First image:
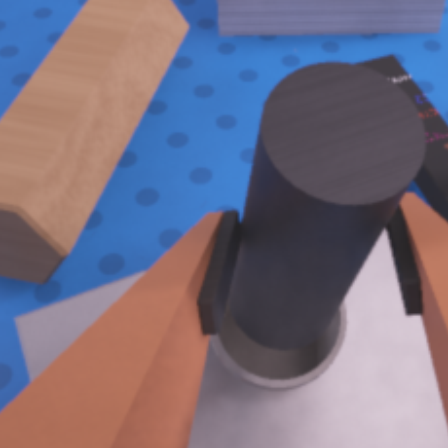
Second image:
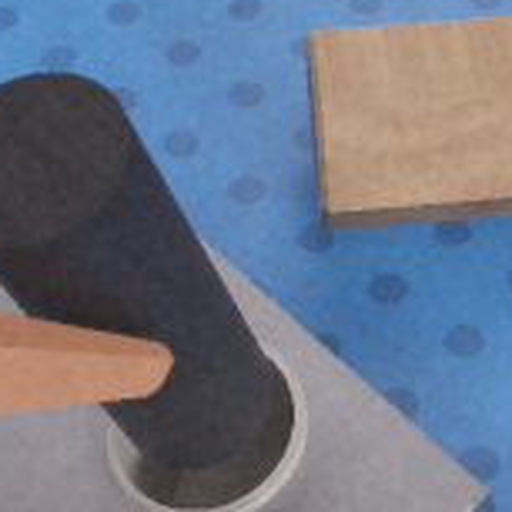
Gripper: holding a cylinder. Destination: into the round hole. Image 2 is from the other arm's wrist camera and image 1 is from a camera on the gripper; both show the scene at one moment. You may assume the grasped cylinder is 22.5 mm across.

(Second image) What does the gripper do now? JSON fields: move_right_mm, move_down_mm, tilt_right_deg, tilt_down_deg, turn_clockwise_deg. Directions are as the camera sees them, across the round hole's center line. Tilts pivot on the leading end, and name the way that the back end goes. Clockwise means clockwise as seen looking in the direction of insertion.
{"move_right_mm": -1.3, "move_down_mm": 0.6, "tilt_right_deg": 0, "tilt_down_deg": 0, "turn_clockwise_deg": 0}
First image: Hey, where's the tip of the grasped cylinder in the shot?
[283, 294]
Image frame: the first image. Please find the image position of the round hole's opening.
[278, 314]
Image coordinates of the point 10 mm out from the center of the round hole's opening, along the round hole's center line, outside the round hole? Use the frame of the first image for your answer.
[284, 298]
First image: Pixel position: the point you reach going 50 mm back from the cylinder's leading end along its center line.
[325, 180]
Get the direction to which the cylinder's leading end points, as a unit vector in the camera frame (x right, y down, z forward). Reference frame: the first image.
[-0.16, 0.56, 0.81]
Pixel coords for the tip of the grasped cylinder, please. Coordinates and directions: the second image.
[197, 396]
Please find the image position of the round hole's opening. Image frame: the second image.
[204, 423]
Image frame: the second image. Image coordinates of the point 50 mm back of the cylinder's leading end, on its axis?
[77, 223]
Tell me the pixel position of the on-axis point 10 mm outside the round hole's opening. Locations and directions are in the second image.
[184, 395]
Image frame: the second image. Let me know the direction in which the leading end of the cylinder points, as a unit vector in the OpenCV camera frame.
[0.17, 0.48, 0.86]
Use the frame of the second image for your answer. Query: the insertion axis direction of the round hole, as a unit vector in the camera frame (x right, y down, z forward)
[0.17, 0.48, 0.86]
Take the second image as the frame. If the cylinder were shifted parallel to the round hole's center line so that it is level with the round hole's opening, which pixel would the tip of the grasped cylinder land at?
[213, 418]
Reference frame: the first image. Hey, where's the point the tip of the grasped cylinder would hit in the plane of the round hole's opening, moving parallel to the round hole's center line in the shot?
[278, 308]
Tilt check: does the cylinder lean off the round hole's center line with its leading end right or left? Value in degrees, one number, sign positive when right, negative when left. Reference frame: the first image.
0
